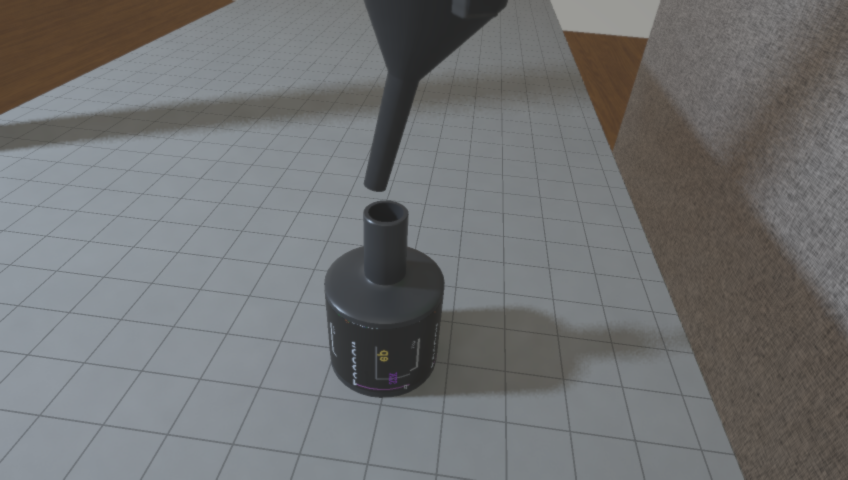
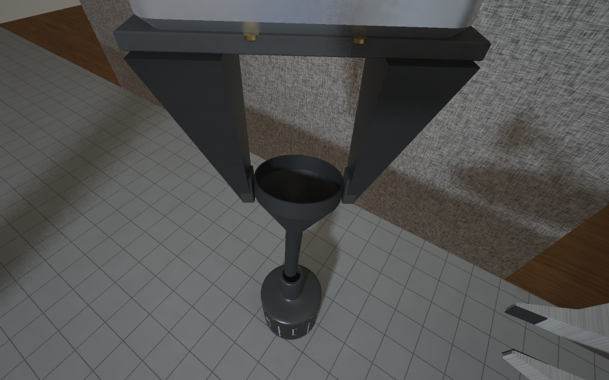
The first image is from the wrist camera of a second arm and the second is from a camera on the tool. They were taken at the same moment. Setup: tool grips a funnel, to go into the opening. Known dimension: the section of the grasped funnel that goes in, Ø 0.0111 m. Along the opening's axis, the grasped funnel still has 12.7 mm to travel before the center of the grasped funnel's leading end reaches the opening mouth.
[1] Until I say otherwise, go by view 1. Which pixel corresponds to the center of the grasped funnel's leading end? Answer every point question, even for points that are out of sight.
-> (374,185)

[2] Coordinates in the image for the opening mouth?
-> (386,212)

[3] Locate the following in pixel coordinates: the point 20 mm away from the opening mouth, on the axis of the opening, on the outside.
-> (386,168)

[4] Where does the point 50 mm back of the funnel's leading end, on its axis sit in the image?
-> (409,56)

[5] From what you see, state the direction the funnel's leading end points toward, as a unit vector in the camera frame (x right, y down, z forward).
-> [-0.28, 0.80, 0.53]

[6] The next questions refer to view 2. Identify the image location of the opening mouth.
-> (291,273)

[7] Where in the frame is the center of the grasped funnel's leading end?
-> (290,271)

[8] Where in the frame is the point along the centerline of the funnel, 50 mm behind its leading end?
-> (295,220)

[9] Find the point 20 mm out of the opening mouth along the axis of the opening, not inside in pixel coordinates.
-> (291,261)

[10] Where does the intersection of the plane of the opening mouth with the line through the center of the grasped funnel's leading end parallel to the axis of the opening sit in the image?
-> (290,279)

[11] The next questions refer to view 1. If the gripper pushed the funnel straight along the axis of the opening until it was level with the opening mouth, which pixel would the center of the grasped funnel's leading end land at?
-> (375,213)

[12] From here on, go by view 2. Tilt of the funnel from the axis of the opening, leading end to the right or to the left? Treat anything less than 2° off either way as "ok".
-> left

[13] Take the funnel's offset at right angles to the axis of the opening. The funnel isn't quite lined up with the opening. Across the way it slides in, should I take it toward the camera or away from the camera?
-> away

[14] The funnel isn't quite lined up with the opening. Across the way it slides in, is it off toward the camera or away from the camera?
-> toward

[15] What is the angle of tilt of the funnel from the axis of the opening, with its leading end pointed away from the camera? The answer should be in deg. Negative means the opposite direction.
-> -13

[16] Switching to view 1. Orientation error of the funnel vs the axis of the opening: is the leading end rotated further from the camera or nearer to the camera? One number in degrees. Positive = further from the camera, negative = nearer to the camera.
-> -2

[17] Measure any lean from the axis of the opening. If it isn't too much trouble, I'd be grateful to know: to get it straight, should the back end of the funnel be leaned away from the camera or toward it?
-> Toward
